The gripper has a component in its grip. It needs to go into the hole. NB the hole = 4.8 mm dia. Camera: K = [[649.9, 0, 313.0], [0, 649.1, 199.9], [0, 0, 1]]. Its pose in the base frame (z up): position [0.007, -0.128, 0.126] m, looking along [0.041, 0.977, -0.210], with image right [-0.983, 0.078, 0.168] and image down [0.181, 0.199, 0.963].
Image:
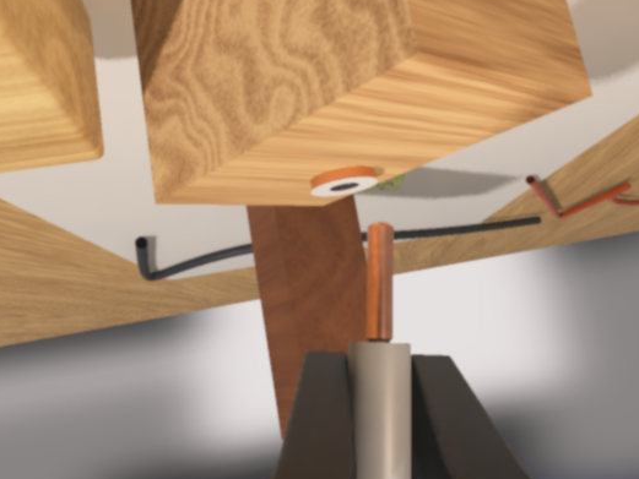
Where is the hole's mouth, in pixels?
(344, 186)
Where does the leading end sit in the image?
(380, 223)
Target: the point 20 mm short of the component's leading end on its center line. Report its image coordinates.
(379, 356)
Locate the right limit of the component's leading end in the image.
(389, 223)
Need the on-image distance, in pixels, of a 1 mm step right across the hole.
6.4
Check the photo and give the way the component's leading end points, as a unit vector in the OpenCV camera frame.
[0.03, -0.98, 0.21]
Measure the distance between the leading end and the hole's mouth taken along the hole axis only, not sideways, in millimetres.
6.6 mm
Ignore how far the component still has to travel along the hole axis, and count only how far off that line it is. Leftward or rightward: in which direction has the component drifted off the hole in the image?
Rightward
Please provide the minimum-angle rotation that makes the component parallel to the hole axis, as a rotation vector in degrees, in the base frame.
[-1, -11, 0]
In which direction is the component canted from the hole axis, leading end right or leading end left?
right
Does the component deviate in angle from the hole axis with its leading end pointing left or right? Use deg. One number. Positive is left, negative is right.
-11
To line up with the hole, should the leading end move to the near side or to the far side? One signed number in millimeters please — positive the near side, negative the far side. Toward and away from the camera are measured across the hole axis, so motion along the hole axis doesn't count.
1.0
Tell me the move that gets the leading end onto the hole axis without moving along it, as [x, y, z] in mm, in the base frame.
[4.5, -0.8, 0.0]
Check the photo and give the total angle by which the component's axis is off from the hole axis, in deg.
11 deg
